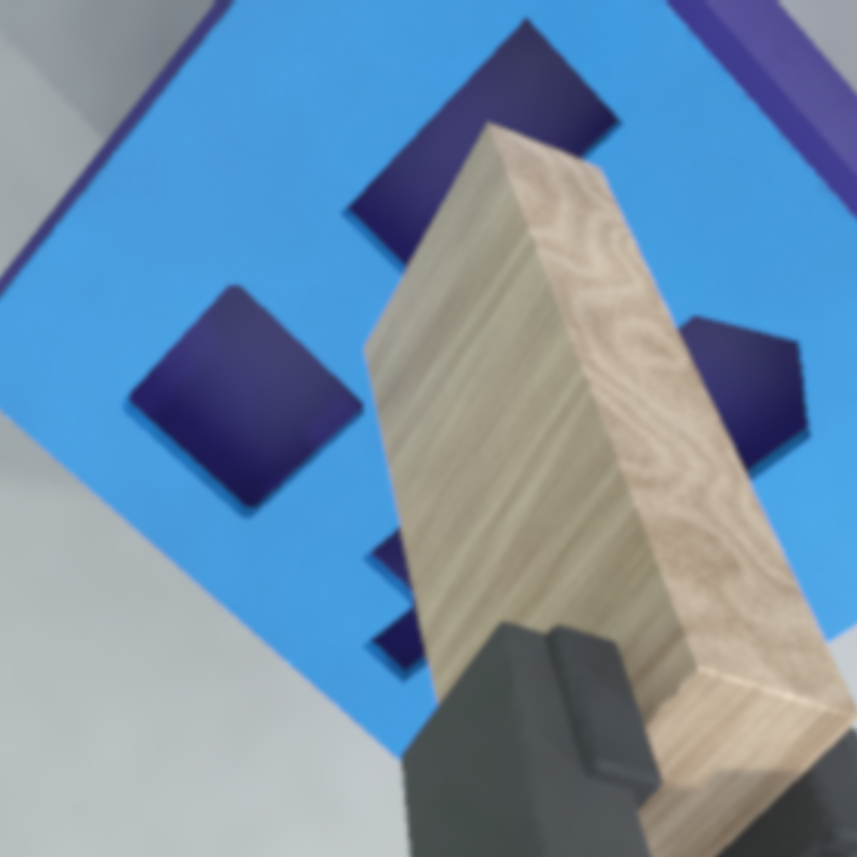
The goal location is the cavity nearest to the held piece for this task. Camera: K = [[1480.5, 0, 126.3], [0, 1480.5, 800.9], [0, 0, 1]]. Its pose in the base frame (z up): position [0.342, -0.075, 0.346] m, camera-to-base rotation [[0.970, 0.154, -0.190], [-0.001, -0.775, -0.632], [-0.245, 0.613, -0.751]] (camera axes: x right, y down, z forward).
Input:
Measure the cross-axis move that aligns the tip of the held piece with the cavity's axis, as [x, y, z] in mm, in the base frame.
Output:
[-2.3, 0.3, 0.0]
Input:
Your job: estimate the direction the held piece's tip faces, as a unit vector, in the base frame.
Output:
[-0.25, 0.15, -0.96]
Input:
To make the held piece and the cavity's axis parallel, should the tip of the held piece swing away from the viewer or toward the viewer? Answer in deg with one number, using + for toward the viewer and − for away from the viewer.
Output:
-8
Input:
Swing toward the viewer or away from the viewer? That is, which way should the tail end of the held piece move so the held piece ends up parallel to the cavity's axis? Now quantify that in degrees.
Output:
toward, 8°
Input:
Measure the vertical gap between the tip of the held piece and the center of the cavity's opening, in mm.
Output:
36 mm
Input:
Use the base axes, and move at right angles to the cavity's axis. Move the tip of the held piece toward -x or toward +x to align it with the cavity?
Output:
-x
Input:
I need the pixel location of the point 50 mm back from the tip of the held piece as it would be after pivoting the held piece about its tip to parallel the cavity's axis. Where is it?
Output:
(440, 438)
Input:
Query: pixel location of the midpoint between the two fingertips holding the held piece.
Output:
(627, 744)
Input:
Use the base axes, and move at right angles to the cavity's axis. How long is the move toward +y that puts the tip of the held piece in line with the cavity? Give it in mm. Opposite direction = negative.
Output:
0
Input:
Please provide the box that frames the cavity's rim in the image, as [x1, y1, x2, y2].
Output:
[340, 16, 624, 305]
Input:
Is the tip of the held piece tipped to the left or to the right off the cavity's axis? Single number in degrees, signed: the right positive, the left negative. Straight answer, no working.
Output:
-15
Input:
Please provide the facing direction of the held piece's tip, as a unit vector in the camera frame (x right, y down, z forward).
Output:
[0.00, -0.74, 0.67]
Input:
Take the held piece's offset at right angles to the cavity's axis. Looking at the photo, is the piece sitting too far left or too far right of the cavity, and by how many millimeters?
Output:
Too far right, 2 mm
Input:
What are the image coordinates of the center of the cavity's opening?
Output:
(476, 170)
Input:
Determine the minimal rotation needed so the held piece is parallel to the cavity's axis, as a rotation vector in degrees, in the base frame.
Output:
[-9, -14, 0]
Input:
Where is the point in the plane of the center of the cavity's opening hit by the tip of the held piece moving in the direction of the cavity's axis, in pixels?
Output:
(493, 173)
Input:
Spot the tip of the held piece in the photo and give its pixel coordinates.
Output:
(475, 261)
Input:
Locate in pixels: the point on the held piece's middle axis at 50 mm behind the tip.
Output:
(558, 515)
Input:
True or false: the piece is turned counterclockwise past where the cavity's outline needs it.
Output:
True
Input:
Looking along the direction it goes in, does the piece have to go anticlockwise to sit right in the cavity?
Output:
No
